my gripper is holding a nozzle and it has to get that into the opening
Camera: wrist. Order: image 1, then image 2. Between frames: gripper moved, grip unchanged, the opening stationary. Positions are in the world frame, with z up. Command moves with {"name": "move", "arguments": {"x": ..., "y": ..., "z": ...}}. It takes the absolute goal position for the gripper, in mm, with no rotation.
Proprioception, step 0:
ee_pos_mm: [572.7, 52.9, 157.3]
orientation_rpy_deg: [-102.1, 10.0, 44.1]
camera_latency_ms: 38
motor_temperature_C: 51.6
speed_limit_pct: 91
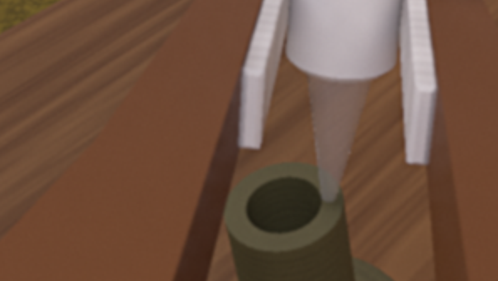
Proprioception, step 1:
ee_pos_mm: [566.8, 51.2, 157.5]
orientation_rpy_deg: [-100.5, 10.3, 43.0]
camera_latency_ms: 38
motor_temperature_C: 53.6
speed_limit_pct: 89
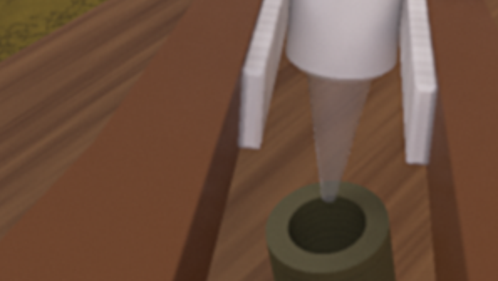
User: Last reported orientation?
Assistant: [-100.5, 10.3, 43.0]
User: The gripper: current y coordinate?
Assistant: 51.2
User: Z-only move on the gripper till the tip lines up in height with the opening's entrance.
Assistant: {"name": "move", "arguments": {"x": 566.8, "y": 51.2, "z": 157.1}}
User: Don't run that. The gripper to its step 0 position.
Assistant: {"name": "move", "arguments": {"x": 572.7, "y": 52.9, "z": 157.3}}
